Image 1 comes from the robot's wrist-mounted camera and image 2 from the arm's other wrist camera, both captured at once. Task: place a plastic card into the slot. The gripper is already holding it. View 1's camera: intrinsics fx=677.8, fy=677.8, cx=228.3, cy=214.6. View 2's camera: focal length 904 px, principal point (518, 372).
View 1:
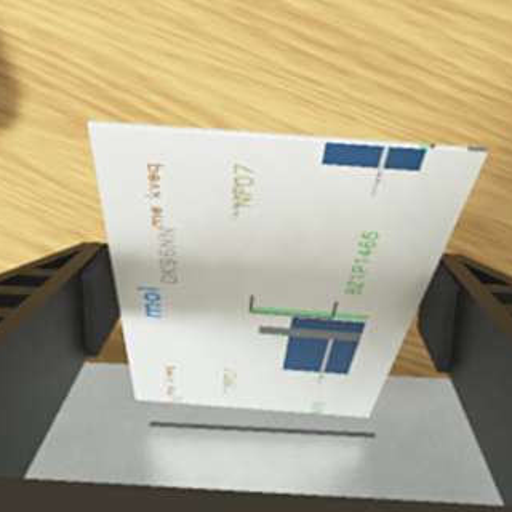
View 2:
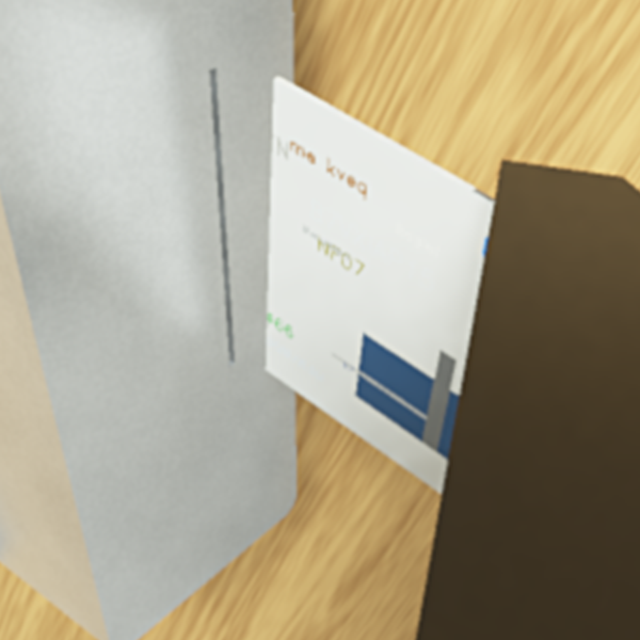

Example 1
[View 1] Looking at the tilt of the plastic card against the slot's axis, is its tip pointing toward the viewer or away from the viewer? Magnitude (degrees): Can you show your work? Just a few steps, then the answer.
Tip at (251, 406)
50 mm back along its center line: (267, 285)
If it were straight, that would be at (249, 276)
The difference has a component of 8.9 px toward the viewer
At about 4.55 px/mm, that's 8.9 / 4.55 = 2.0 mm
Its rear end leans asin(2.0 / 50) = 2° that way, so its tip points away from the viewer
So: Away, 2°

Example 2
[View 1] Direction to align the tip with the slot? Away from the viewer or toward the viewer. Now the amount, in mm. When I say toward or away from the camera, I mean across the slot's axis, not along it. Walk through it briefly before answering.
View 1: tip at (251, 406), slot at (261, 429)
View 2: tip at (270, 241), slot at (223, 234)
Let g be the gap along the axis, d the offset away from view 1's camera, and s the offset to the right in view 1
s ≈ -2.3 mm
In view 1 it looks 5.0 mm out along the axis: 0.42 g + 0.91 d + 0.01 s = 5.0
In view 2 it looks 6.4 mm out along the axis: 0.78 g + 0.43 d + 0.45 s = 6.4
Solving: g = 8.7 mm, d = 1.5 mm
So: Toward, 1.5 mm

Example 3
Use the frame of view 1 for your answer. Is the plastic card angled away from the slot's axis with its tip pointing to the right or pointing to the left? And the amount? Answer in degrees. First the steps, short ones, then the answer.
Tip at (251, 406)
50 mm back along its center line: (267, 285)
If it were straight, that would be at (249, 276)
The difference has a component of 17.7 px to the right
At about 5.66 px/mm, that's 17.7 / 5.66 = 3.1 mm
Its rear end leans asin(3.1 / 50) = 4° that way, so its tip points to the left
So: Left, 4°

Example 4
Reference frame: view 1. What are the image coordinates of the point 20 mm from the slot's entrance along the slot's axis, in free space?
(261, 389)

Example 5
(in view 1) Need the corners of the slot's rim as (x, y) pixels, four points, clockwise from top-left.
(154, 421), (371, 432), (371, 437), (153, 426)

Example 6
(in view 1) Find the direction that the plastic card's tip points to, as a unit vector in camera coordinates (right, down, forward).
[-0.03, 0.64, 0.77]

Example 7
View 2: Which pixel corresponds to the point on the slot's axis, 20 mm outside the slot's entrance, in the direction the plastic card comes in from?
(319, 287)

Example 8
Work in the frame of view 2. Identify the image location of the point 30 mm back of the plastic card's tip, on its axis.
(420, 337)

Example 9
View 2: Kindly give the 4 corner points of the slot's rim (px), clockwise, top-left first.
(209, 77), (216, 75), (234, 358), (229, 361)

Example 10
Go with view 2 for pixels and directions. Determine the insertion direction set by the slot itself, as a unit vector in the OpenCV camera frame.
[-0.83, -0.44, 0.33]

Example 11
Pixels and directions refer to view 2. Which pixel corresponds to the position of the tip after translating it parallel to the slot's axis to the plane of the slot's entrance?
(229, 218)

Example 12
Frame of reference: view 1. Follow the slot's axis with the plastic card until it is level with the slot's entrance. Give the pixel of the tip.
(252, 423)

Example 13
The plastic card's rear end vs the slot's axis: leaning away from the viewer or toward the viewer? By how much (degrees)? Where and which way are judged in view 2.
Away, 1°
